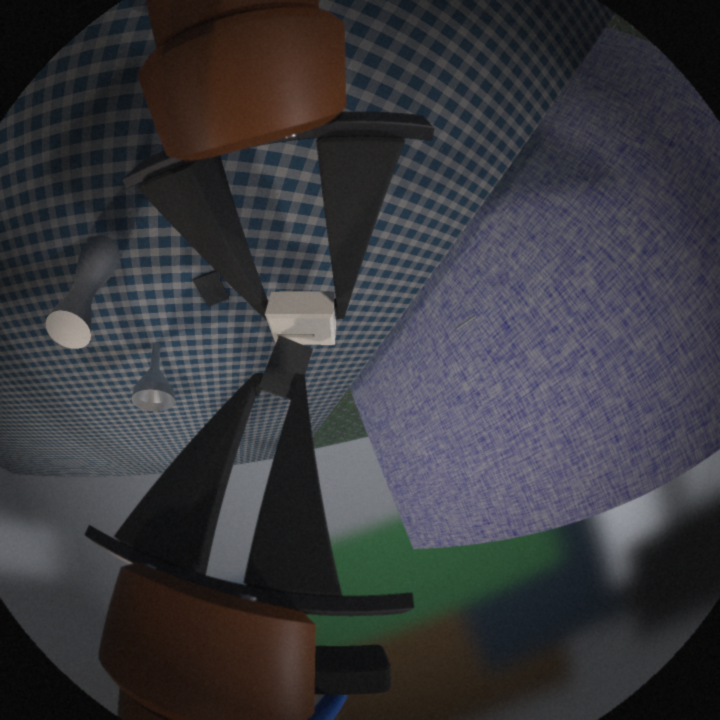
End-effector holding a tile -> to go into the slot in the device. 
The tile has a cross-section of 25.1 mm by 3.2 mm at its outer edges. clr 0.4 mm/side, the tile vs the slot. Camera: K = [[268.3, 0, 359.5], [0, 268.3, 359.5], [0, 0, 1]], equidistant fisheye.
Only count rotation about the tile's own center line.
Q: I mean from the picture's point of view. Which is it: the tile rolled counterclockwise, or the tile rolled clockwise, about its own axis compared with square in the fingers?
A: clockwise
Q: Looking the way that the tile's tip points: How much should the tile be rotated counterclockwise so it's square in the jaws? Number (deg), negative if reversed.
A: 23
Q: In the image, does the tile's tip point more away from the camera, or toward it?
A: away
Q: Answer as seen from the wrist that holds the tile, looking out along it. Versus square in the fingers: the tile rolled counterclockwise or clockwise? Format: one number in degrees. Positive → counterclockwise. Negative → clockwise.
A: -23
